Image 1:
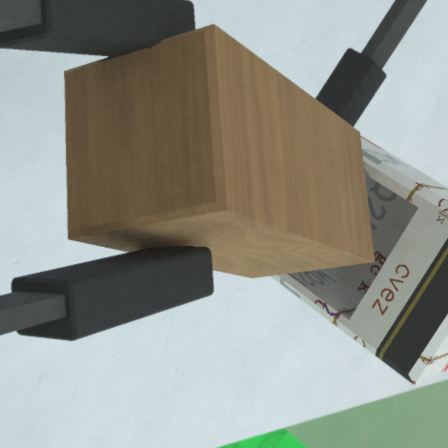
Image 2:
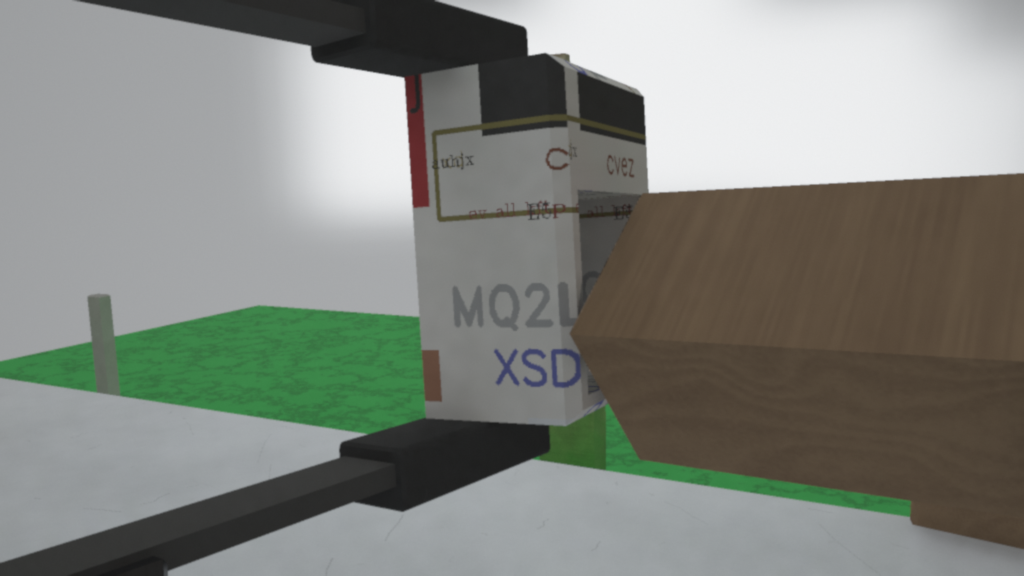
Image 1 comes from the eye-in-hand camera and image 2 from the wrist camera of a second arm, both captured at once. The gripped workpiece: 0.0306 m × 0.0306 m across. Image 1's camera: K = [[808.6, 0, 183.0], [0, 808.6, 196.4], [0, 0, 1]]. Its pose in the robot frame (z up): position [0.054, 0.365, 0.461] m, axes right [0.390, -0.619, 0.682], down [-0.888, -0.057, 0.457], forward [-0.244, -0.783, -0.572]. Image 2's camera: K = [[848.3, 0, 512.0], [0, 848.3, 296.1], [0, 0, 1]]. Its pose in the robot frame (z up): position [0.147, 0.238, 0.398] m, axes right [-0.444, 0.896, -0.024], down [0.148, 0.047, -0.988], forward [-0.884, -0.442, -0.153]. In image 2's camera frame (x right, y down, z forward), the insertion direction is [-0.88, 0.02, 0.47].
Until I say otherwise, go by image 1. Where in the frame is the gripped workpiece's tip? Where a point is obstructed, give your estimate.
(306, 207)
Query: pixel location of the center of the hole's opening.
(330, 228)
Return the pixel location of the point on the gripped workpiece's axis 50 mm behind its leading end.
(203, 162)
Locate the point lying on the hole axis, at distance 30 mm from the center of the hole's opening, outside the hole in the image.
(270, 227)
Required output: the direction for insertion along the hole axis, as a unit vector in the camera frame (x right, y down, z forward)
[0.56, 0.04, 0.83]
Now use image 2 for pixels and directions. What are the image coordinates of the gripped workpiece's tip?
(634, 326)
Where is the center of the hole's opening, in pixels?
(619, 285)
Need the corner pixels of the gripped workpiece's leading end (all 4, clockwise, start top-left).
(635, 203), (686, 321), (633, 448), (569, 333)
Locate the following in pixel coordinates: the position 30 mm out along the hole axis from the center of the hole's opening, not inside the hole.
(808, 280)
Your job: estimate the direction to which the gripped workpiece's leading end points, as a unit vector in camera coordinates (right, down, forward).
[-0.81, -0.02, 0.59]
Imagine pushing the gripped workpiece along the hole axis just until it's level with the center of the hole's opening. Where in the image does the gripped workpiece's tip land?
(617, 326)
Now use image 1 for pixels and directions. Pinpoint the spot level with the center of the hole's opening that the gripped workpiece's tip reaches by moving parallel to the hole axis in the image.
(312, 207)
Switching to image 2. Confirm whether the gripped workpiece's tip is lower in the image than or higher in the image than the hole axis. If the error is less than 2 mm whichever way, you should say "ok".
lower
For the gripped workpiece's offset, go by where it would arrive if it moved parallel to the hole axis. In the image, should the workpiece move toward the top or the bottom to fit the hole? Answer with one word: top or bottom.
top
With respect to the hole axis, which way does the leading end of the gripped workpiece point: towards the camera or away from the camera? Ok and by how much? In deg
away, 7.9°
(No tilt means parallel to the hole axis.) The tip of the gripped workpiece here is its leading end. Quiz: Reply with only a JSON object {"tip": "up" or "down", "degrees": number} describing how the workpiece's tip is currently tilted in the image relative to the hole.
{"tip": "up", "degrees": 2.6}
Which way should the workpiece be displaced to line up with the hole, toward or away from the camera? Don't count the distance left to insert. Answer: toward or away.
away
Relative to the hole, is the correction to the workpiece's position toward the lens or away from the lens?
Away from the lens
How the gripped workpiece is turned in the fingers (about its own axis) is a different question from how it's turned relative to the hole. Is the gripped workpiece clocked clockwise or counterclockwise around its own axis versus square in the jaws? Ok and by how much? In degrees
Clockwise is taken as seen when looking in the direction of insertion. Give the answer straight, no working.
counterclockwise, 8.1°
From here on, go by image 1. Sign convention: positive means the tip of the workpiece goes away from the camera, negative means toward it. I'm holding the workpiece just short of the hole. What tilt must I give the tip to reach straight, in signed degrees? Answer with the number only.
-2.3
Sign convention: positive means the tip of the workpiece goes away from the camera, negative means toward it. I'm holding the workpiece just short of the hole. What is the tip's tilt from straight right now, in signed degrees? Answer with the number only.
2.3
